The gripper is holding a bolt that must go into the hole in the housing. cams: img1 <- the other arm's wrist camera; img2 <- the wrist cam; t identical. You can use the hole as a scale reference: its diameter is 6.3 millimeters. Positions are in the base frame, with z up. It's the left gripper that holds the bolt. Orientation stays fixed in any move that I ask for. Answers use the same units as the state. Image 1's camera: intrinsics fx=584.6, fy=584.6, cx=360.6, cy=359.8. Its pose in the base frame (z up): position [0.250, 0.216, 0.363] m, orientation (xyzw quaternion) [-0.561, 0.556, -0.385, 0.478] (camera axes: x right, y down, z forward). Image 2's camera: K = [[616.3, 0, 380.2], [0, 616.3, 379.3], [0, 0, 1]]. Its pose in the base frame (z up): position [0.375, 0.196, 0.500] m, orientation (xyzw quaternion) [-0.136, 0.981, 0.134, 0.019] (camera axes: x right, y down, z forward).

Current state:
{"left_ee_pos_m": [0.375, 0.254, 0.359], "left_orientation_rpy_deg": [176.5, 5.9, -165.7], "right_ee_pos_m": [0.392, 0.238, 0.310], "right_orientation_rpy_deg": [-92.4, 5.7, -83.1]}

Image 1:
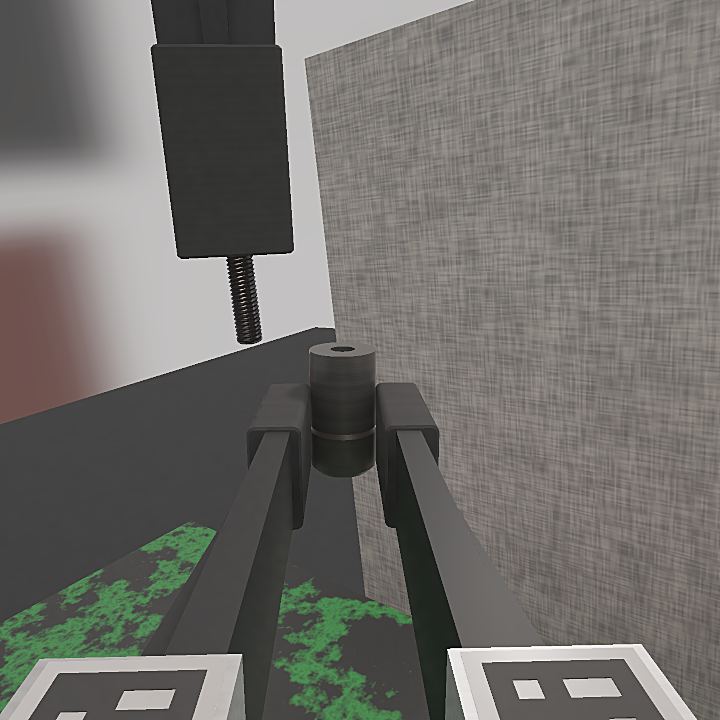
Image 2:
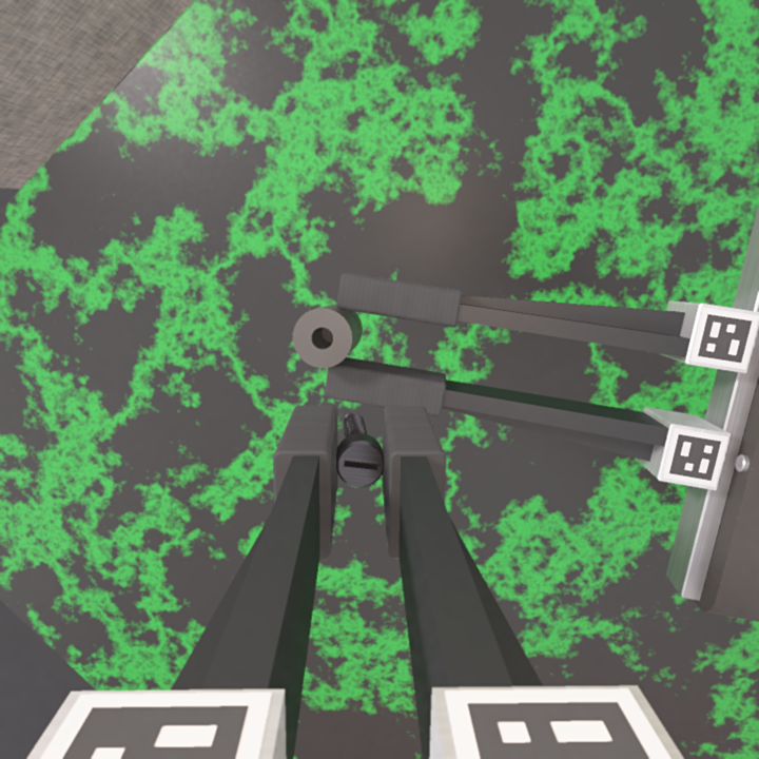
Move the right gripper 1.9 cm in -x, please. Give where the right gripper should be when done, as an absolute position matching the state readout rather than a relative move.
[0.373, 0.238, 0.310]
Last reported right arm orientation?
[-92.4, 5.7, -83.1]
